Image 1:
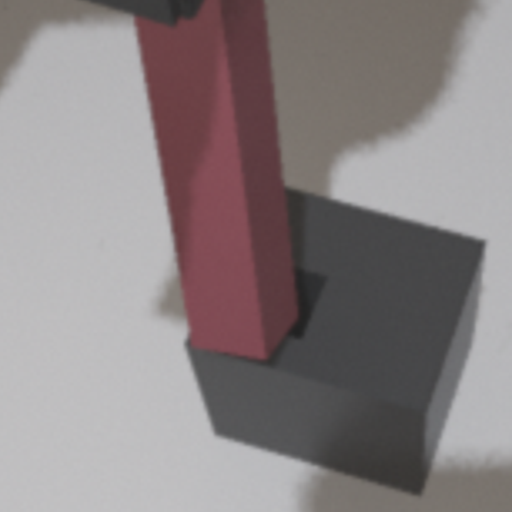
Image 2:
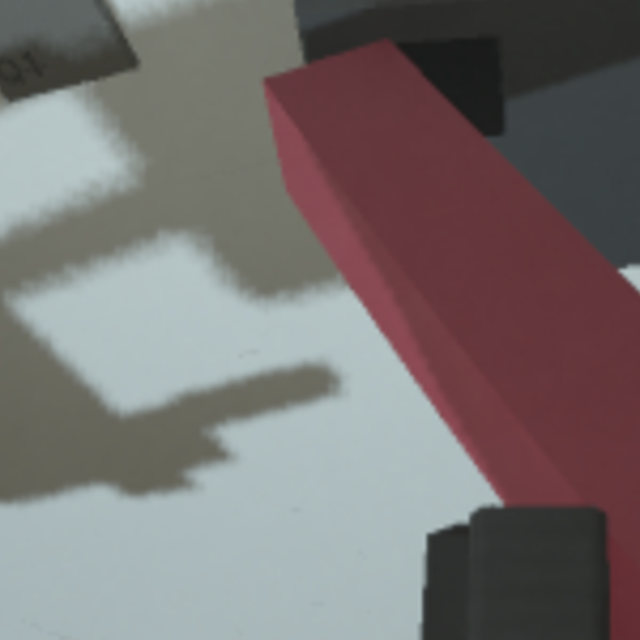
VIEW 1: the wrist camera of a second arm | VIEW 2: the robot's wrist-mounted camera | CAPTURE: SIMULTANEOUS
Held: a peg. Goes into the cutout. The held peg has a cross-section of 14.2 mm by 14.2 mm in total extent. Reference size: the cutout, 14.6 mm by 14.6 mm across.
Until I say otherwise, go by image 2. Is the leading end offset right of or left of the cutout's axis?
Left

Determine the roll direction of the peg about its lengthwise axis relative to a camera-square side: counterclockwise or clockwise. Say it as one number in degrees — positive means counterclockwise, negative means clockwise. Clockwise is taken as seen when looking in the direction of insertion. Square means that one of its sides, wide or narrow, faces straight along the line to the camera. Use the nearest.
-23.9

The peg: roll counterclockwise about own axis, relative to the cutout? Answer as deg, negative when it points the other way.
-0.6

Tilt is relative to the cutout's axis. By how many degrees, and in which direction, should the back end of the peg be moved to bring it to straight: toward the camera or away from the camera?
13.7°, away from the camera

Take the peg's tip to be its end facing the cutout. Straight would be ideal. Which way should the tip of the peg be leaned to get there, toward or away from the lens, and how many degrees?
Toward the lens, 13.7°
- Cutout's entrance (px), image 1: [277, 297]
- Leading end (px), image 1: [245, 331]
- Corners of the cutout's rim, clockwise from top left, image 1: [255, 256], [328, 276], [301, 340], [226, 318]
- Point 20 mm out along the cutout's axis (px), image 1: [267, 234]
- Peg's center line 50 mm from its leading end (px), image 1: [207, 55]
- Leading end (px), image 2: [335, 116]
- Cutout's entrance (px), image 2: [437, 92]
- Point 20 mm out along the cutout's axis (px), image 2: [444, 226]
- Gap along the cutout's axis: 4.3 mm
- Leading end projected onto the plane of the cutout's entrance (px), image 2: [336, 89]
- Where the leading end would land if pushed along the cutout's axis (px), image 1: [248, 343]
